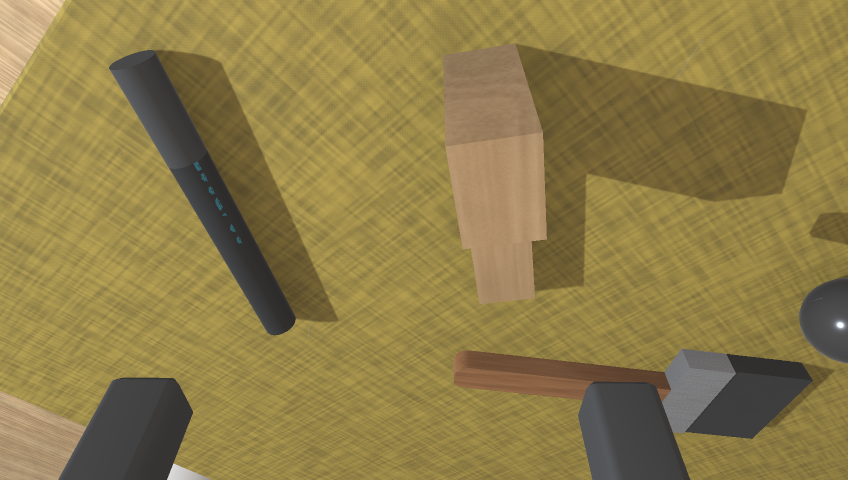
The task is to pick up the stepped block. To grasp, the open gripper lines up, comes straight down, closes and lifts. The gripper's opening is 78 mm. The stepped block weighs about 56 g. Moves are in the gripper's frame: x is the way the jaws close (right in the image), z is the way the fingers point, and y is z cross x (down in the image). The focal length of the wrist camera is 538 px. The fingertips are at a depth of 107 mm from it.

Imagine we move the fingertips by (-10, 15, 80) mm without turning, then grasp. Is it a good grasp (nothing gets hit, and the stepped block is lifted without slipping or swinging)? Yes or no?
No

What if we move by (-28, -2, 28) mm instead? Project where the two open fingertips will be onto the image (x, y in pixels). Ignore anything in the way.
(112, 284) and (439, 286)

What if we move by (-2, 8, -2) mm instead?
(184, 423) and (564, 427)

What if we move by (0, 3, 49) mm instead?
(255, 245) and (541, 246)

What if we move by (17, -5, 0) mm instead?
(267, 377) and (674, 381)

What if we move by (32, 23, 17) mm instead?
(367, 389) and (681, 392)
